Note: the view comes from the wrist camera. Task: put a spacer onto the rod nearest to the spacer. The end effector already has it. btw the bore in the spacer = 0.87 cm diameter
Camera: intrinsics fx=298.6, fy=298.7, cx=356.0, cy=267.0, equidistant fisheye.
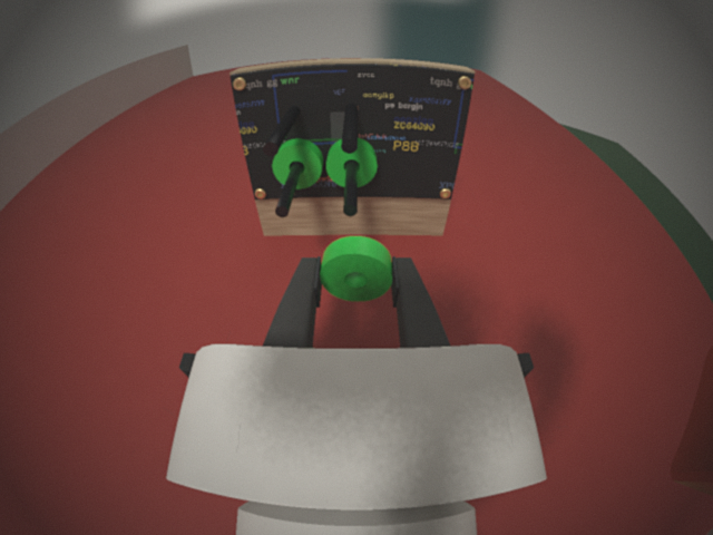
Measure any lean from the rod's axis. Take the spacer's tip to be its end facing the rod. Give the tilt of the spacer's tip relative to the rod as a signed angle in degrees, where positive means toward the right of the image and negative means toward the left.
+3°
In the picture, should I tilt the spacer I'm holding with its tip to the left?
Yes
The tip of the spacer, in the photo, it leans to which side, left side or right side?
right
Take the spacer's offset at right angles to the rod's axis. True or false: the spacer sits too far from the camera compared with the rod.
True
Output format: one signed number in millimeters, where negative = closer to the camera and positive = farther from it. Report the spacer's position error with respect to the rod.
10
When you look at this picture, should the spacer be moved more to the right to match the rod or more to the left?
left
